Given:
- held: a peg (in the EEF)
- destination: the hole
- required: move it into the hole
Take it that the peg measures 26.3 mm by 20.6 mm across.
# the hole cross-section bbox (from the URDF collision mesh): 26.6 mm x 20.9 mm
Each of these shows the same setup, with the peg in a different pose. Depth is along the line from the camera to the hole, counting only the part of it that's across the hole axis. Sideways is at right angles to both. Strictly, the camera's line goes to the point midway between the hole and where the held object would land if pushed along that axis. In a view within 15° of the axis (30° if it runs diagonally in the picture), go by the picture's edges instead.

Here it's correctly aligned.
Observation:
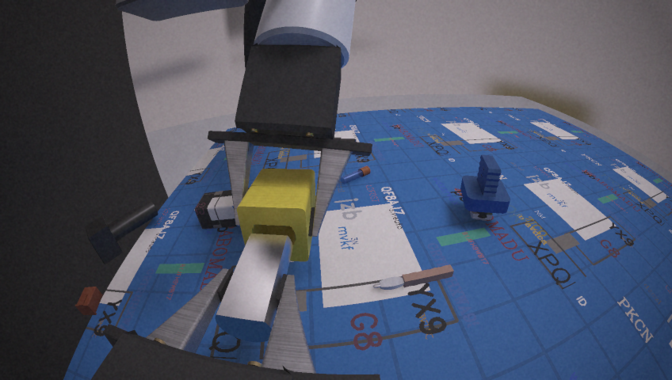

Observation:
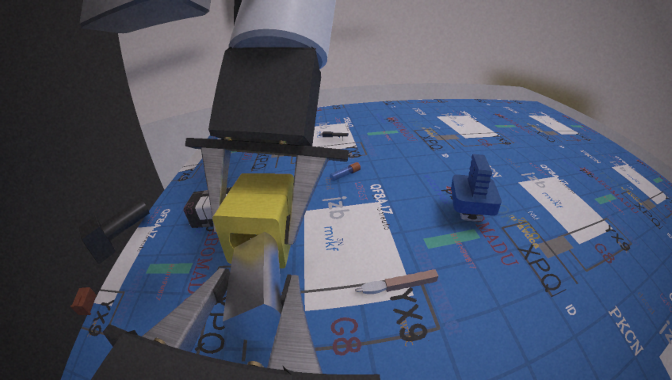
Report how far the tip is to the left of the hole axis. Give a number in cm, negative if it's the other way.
-0.47
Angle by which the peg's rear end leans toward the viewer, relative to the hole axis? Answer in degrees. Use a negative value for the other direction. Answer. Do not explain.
15
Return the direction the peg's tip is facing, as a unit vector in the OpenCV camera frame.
[-0.22, -0.37, 0.90]

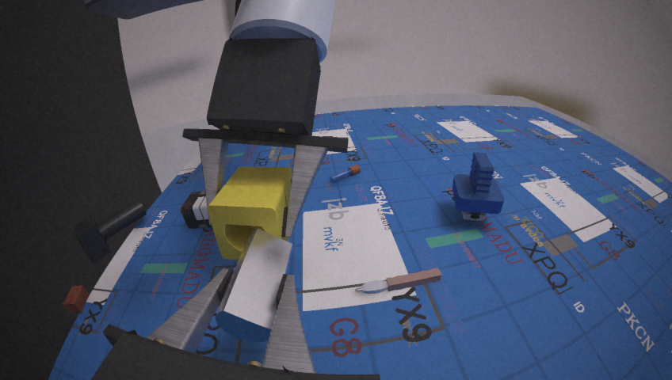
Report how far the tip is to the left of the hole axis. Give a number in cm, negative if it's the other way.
-1.54
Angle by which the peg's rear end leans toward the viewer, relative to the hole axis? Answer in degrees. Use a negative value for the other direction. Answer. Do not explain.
0
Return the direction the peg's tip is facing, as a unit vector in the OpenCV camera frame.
[0.03, -0.49, 0.87]

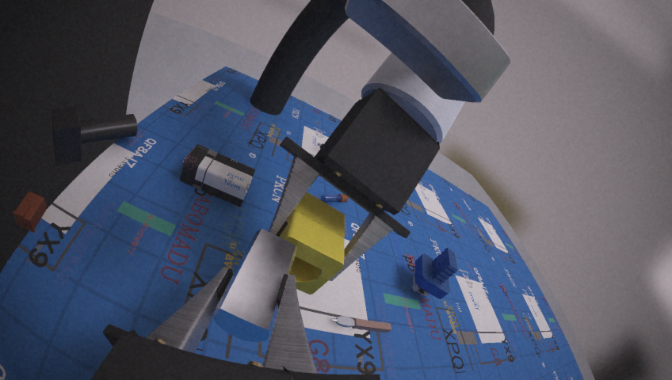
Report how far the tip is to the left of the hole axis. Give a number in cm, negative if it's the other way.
1.84
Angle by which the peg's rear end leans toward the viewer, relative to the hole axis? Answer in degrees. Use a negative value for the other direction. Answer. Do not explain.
2
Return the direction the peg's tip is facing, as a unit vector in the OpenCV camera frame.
[0.10, -0.47, 0.88]

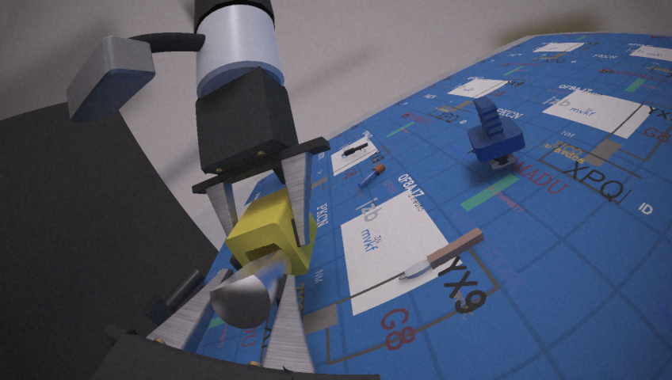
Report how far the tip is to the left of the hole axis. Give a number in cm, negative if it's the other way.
-0.47
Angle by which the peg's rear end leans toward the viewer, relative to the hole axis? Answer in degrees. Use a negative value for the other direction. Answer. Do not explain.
27
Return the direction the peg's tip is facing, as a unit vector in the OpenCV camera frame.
[-0.02, 0.04, 1.00]

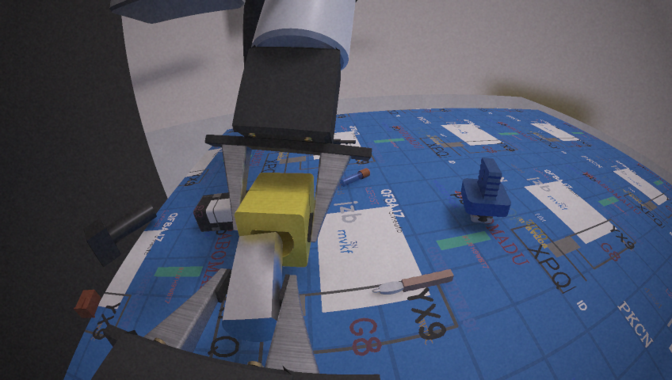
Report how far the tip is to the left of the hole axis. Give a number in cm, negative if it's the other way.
0.58
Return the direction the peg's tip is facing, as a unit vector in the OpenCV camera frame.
[-0.14, -0.49, 0.86]
